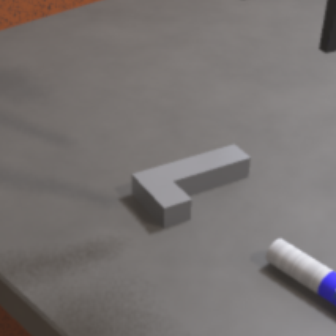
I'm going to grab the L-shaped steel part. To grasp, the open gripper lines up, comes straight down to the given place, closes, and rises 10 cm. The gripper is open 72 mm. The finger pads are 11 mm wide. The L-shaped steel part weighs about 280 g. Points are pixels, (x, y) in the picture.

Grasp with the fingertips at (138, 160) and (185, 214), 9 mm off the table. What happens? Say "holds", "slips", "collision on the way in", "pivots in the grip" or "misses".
holds
